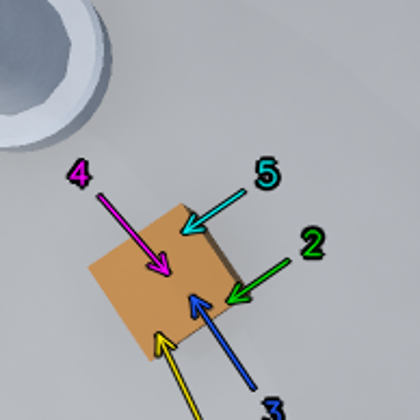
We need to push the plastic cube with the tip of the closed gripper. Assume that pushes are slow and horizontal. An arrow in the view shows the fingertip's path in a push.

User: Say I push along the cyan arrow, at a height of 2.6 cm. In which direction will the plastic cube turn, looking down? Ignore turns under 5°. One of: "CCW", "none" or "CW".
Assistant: CCW
